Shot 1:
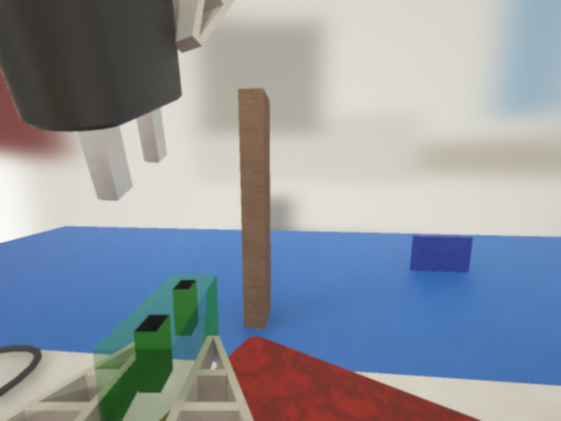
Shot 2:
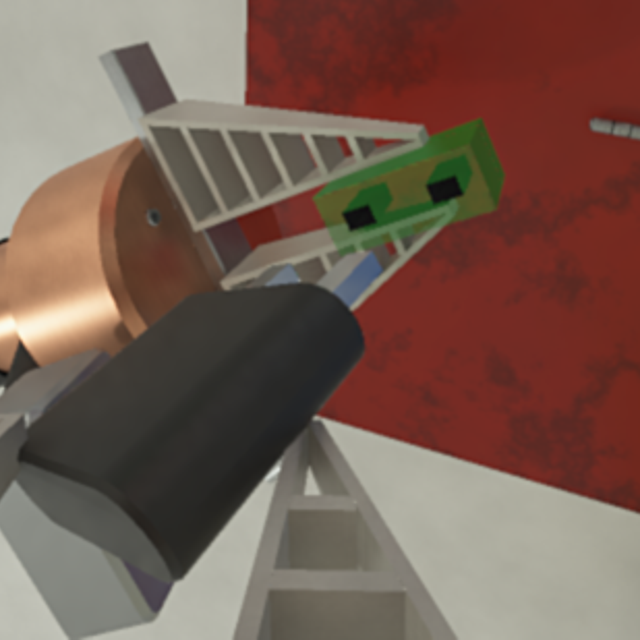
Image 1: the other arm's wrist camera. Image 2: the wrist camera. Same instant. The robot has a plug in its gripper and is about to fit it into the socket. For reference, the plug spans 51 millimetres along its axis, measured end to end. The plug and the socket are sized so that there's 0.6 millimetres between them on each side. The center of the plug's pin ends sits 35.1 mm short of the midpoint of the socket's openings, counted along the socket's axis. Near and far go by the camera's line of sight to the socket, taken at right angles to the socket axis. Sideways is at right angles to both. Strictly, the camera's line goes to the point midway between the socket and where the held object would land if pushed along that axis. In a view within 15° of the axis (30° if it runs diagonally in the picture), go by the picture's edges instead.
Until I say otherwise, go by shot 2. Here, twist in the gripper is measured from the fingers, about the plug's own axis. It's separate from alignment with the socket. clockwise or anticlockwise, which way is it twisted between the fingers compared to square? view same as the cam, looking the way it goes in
anticlockwise
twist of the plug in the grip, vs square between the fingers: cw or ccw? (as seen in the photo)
ccw
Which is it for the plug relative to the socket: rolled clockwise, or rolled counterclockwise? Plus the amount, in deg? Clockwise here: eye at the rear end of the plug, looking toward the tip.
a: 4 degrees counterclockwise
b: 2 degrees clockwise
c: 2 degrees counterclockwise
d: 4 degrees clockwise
c
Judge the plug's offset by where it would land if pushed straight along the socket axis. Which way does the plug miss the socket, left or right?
left
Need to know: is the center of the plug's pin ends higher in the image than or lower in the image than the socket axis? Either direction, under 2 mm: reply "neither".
neither
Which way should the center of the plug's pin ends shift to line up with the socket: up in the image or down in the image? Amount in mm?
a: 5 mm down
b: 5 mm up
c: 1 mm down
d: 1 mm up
c
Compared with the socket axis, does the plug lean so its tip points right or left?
Right
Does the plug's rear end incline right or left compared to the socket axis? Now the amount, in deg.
18 degrees left
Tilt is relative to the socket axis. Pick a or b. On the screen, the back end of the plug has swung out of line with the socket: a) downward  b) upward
a
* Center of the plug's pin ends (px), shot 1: (139, 174)
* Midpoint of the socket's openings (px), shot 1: (171, 300)
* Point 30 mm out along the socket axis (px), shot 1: (164, 193)
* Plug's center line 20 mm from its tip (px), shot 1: (121, 83)
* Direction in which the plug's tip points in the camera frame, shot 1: [-0.07, 0.86, 0.50]
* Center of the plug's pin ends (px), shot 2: (323, 266)
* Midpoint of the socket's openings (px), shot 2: (400, 204)
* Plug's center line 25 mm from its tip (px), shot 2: (224, 363)
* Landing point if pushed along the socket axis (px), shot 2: (376, 196)
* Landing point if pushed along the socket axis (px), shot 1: (149, 309)
